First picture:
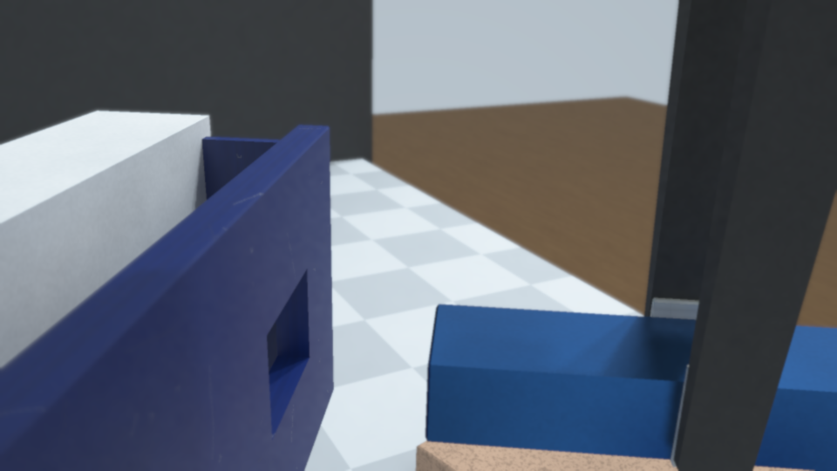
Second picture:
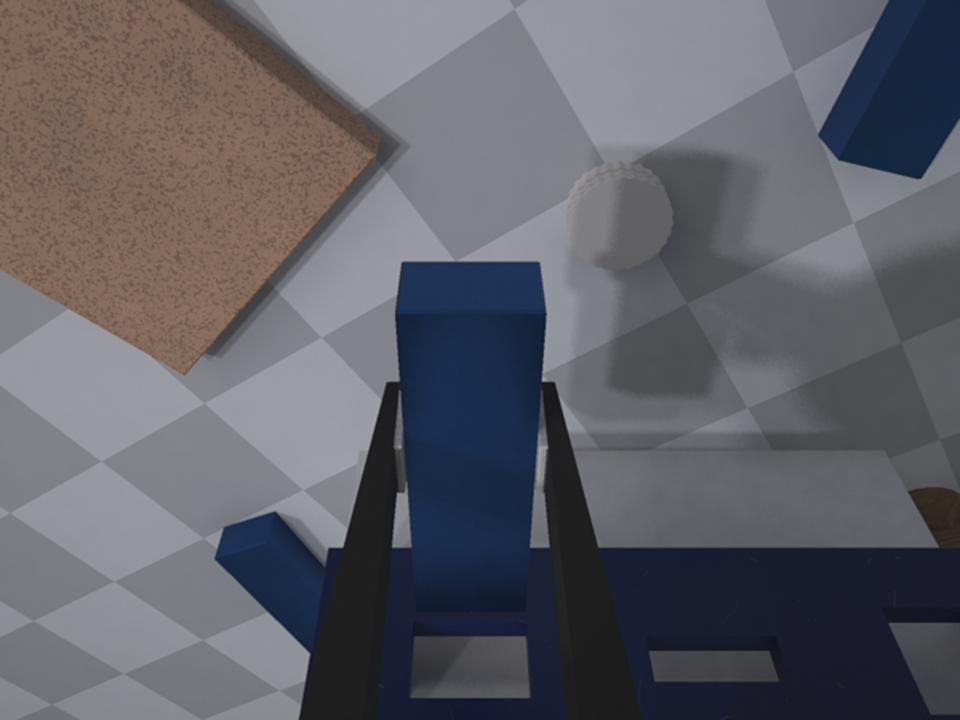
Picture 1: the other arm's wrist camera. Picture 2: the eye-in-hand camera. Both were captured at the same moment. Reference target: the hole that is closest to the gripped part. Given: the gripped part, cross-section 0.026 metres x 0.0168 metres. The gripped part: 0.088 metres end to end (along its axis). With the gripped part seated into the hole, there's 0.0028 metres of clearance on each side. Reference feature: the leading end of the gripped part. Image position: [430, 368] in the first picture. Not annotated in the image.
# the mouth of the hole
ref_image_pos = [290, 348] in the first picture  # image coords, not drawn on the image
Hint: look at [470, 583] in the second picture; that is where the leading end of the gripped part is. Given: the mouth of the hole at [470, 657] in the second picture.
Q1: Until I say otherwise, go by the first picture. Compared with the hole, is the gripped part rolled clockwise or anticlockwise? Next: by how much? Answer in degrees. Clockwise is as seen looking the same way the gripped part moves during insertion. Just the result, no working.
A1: 0 degrees

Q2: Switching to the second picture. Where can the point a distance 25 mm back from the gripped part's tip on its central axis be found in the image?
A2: [470, 516]

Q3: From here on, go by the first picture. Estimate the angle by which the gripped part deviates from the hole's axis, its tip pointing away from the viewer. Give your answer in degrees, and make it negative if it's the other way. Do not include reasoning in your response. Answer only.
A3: 0

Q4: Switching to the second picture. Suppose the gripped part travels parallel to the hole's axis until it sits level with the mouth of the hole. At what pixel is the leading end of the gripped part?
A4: [470, 649]

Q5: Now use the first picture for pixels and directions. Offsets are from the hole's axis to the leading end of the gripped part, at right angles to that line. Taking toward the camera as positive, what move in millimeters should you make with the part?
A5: 1.1 mm

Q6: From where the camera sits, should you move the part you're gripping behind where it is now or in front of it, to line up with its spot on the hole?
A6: In front

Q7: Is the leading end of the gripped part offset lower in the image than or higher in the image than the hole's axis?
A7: lower

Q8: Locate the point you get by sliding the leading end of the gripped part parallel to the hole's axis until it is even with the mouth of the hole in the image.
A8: [291, 358]

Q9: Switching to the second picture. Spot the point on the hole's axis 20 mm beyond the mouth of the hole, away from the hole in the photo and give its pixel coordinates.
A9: [470, 613]

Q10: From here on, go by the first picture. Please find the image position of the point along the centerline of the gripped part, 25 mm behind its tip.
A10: [554, 376]

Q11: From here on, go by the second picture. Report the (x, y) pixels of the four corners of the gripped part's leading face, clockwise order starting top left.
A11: [421, 558], [519, 558], [522, 611], [418, 611]

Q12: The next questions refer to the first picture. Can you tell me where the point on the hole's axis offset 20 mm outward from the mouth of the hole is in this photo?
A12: [387, 354]

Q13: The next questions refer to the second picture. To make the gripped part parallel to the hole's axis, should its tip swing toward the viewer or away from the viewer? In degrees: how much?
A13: 0 degrees

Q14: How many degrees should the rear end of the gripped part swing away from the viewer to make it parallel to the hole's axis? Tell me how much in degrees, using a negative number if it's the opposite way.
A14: 0
